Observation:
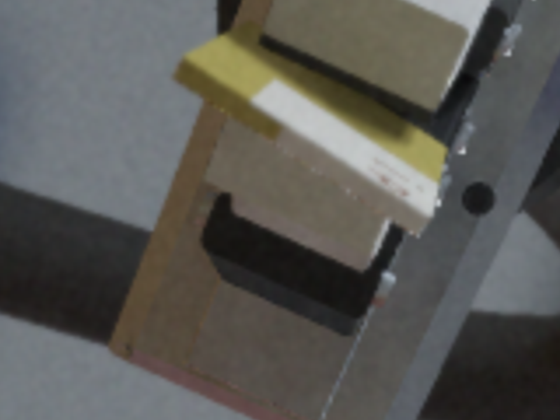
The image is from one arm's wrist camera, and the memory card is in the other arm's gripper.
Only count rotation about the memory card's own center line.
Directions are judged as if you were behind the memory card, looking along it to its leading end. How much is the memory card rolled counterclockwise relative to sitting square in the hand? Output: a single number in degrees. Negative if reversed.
9
